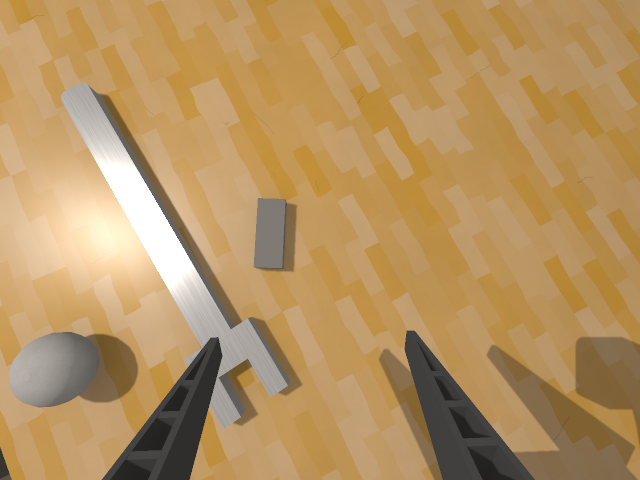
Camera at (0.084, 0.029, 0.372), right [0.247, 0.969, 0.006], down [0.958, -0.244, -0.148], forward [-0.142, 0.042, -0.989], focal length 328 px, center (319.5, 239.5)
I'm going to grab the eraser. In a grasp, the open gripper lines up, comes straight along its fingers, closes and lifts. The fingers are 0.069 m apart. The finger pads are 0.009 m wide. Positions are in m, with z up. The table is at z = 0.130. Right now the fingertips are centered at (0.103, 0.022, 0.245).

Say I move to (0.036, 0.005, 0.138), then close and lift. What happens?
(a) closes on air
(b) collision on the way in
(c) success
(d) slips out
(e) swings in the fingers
c
